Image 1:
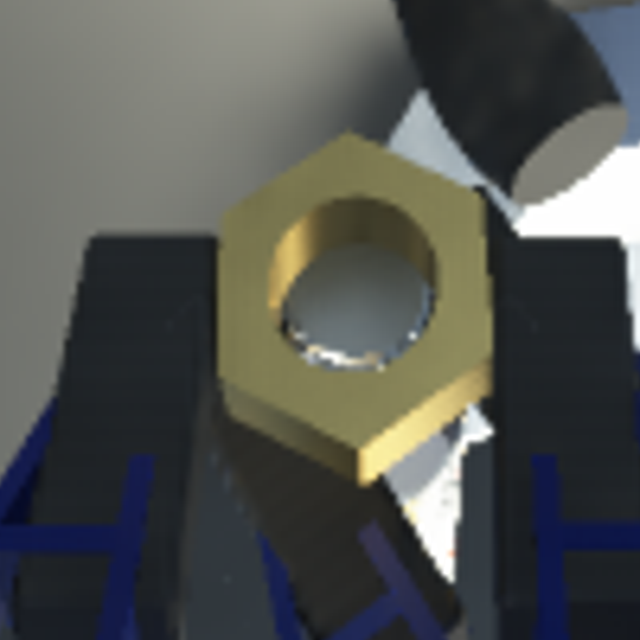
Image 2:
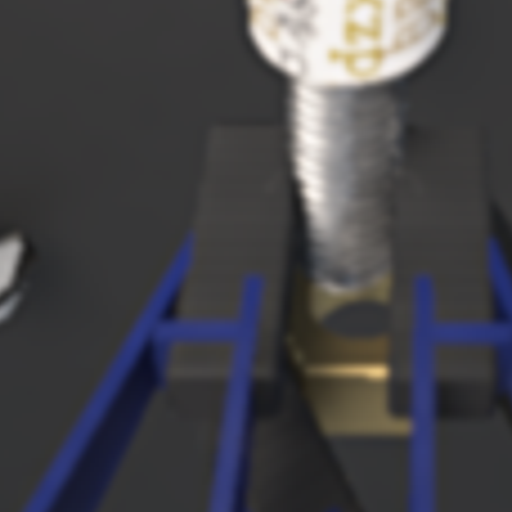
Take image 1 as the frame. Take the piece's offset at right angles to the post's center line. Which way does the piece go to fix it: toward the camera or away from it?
Away from the camera, 3.8 mm.
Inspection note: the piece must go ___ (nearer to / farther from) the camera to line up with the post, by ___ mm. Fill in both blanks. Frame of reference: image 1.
Farther from, 3.8 mm
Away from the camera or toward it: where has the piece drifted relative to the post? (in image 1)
Toward it
